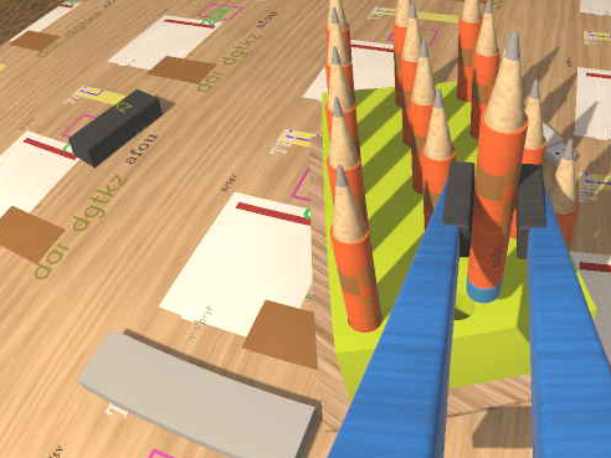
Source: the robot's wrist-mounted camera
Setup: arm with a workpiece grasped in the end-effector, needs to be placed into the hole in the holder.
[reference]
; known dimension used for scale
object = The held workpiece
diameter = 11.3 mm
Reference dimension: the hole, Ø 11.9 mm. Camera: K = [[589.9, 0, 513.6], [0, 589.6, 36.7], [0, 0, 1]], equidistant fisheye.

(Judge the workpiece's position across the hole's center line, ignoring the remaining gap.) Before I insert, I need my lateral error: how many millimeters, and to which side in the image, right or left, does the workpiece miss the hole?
8 mm, right

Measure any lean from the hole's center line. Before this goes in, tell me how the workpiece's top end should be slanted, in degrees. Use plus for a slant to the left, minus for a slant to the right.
+2°

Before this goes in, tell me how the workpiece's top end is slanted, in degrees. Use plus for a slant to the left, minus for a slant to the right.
-2°

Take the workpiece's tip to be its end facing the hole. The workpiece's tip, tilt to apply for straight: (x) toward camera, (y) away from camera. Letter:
x

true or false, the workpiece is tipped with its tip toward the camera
false

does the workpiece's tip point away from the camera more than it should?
yes
